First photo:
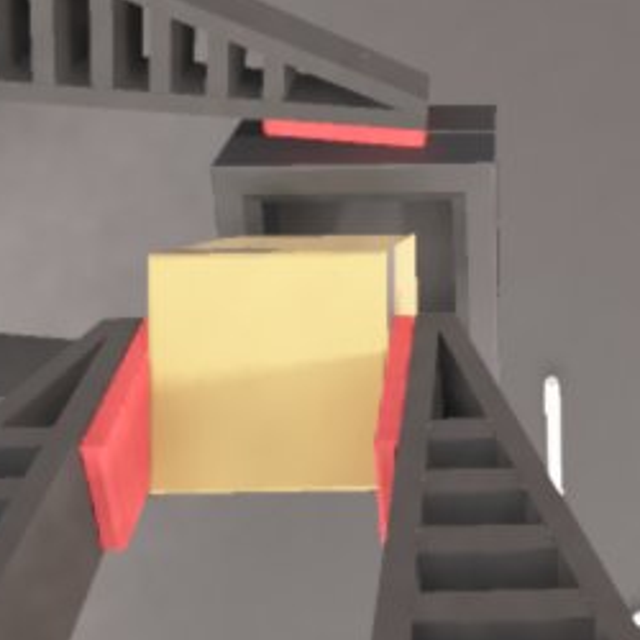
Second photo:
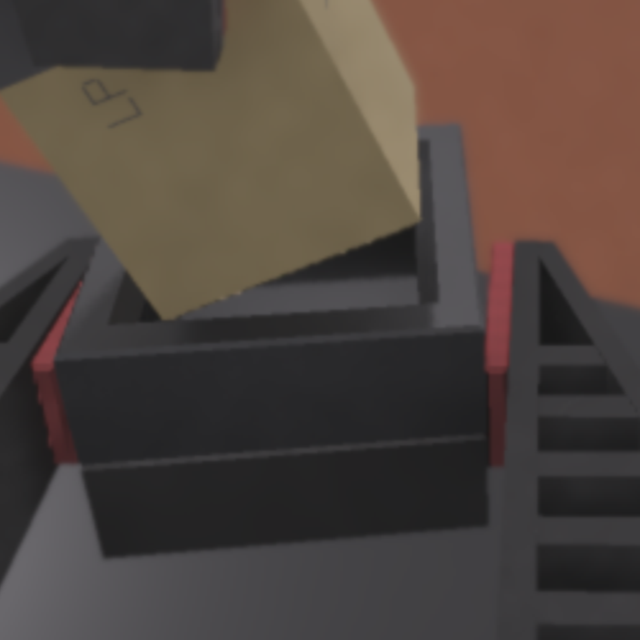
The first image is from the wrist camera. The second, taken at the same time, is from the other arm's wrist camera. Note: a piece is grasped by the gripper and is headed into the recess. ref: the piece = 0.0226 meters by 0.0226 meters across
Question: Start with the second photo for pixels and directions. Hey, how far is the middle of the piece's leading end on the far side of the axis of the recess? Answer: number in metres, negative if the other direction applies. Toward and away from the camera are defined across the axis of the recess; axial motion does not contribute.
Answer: -0.0042
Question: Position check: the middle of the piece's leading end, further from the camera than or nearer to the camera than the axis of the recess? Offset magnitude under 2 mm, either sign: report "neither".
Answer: Nearer
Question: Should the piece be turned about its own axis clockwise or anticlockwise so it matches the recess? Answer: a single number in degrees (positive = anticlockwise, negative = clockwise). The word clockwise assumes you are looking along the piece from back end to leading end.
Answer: 0
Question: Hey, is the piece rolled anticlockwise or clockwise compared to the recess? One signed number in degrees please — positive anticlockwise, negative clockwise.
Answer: 0
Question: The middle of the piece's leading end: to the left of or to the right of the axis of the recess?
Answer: Right
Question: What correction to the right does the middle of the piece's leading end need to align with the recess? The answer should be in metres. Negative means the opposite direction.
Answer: -0.0015
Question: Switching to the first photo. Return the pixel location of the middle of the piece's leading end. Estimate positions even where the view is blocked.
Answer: [323, 328]
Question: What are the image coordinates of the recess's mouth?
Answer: [360, 293]
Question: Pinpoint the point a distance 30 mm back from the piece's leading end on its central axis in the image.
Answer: [272, 369]
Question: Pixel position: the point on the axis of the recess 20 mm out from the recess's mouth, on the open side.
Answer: [339, 377]
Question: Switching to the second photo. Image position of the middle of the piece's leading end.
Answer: [302, 196]
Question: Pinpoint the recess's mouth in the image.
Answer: [287, 220]
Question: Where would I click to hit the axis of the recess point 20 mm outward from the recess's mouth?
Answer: [264, 26]
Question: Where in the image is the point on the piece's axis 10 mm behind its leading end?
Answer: [247, 107]
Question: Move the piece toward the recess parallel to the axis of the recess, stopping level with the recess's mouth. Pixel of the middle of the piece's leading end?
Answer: [307, 244]
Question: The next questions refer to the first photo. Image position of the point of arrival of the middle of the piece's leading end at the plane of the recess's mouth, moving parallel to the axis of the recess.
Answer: [329, 308]
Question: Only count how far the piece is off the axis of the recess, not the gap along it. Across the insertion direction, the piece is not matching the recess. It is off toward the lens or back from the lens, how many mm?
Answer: Back from the lens, 3.1 mm.
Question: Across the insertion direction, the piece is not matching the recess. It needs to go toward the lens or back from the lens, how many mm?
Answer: Toward the lens, 3.1 mm.
